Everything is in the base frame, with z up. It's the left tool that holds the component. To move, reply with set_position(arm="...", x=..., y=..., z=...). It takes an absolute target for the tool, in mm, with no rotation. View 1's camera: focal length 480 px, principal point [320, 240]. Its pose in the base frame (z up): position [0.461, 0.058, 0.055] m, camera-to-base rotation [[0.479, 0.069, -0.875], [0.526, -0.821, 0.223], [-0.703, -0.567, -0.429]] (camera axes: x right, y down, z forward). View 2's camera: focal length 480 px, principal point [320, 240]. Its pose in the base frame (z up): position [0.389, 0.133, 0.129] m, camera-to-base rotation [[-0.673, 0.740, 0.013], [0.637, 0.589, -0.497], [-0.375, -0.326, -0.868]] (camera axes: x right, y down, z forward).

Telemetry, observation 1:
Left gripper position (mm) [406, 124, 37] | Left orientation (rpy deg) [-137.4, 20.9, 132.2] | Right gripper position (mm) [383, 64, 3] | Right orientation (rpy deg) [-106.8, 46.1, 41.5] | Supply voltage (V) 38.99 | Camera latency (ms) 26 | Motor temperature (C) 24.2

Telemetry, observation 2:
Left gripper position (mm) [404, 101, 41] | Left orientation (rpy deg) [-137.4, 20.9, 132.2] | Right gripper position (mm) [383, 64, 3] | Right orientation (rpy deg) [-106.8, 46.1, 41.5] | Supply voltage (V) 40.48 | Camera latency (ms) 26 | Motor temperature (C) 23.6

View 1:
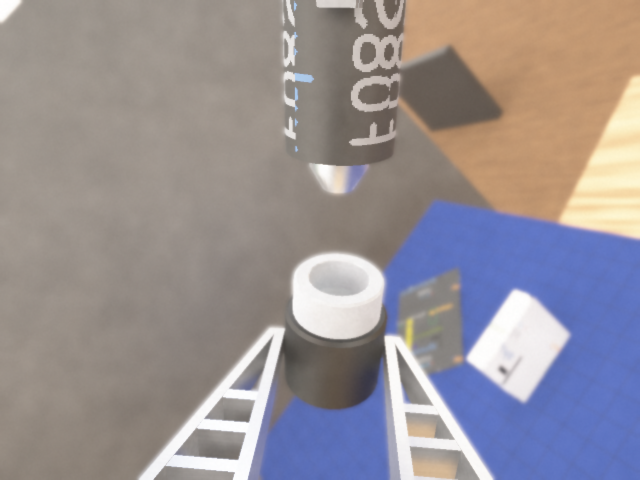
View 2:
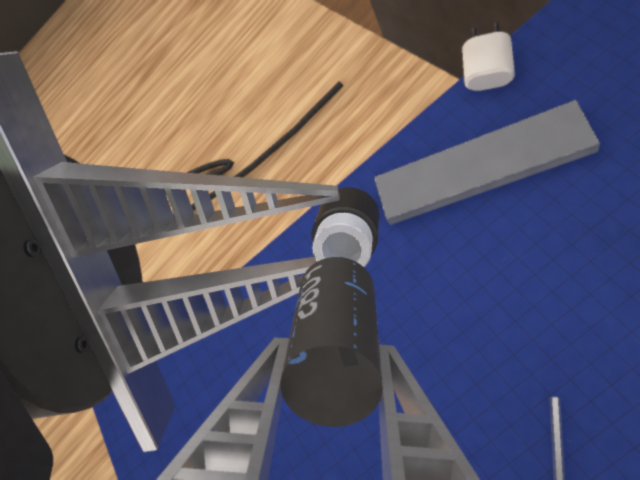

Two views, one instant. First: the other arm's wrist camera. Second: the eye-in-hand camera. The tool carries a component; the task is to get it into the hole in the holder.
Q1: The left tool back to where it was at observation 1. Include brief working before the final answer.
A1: Now at [404, 101, 41]
Move by [2, 23, -4]
x: 404 + 2 = 406
y: 101 + 23 = 124
z: 41 - 4 = 37
So: set_position(arm="left", x=406, y=124, z=37)
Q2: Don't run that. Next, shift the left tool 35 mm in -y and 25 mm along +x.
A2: set_position(arm="left", x=429, y=66, z=41)
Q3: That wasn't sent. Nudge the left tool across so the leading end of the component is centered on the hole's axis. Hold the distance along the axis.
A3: set_position(arm="left", x=406, y=101, z=40)
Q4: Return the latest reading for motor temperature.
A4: 23.6 C
